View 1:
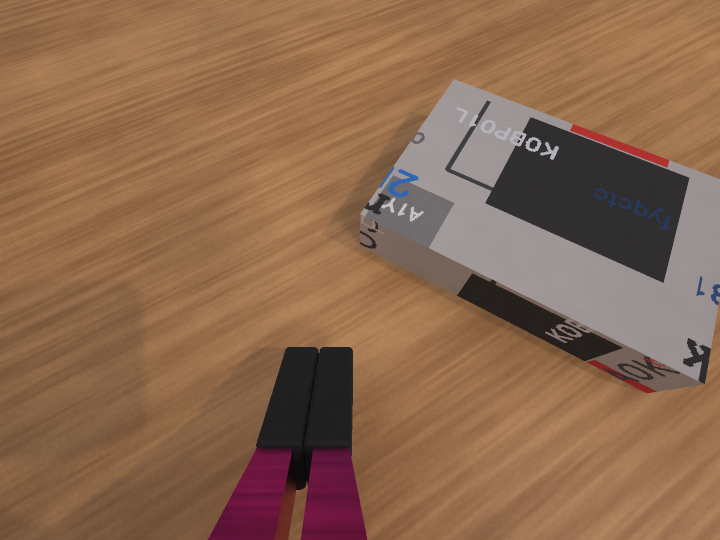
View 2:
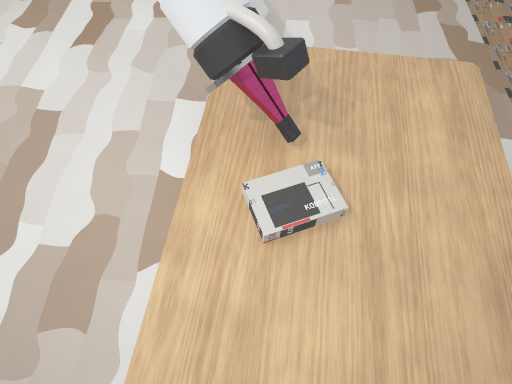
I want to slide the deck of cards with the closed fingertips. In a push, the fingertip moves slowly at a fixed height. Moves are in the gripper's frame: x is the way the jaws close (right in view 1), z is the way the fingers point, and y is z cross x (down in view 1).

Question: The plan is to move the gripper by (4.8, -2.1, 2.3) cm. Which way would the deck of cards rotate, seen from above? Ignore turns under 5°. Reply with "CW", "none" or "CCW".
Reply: none
